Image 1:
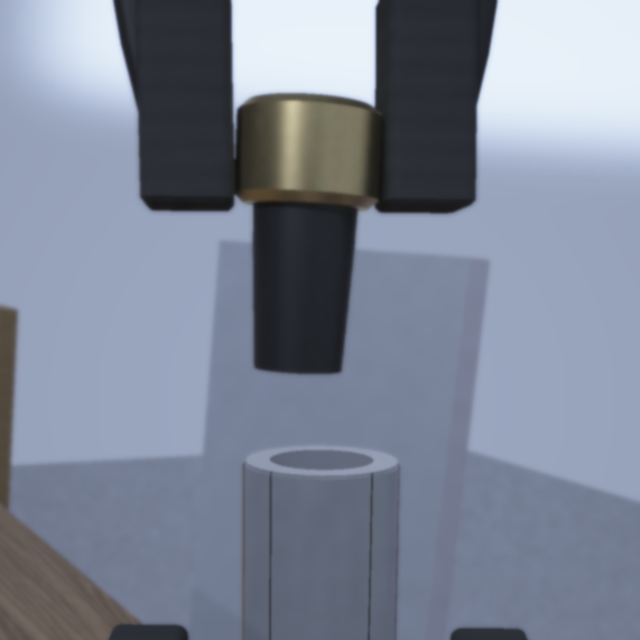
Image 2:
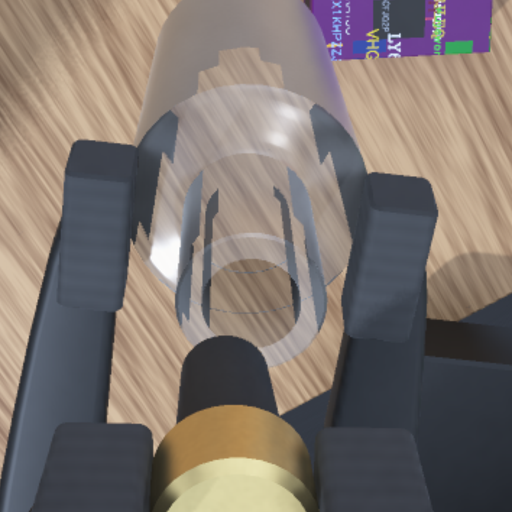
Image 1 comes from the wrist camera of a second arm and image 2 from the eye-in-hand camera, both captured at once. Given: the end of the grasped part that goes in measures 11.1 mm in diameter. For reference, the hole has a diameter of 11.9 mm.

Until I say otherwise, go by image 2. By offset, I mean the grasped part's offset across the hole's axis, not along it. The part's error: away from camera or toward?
Away from the camera.

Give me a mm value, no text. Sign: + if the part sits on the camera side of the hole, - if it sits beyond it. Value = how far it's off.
-3.1

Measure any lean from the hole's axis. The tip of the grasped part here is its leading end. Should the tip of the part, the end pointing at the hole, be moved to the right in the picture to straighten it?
Yes

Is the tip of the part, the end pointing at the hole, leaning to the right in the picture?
No

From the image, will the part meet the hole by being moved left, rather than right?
No
